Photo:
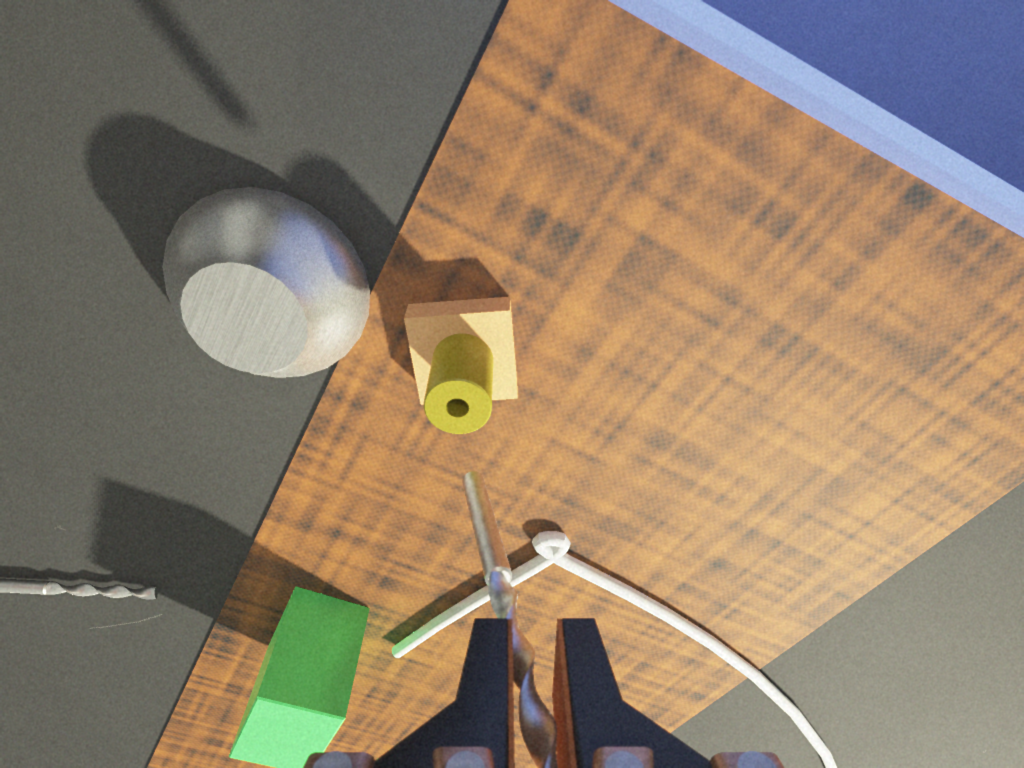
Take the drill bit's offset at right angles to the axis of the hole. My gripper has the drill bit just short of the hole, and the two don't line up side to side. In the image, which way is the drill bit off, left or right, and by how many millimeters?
Right, 5 mm
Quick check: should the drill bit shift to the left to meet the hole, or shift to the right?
It should shift to the left.
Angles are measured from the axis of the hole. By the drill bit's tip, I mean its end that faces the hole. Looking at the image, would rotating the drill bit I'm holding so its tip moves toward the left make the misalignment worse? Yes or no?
Yes
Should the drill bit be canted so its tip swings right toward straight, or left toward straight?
Right
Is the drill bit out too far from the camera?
Yes
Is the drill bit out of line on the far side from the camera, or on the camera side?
On the far side from the camera, 7 mm.
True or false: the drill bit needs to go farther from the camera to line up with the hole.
False
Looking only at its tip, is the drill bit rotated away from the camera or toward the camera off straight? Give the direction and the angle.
Away from the camera, 10°
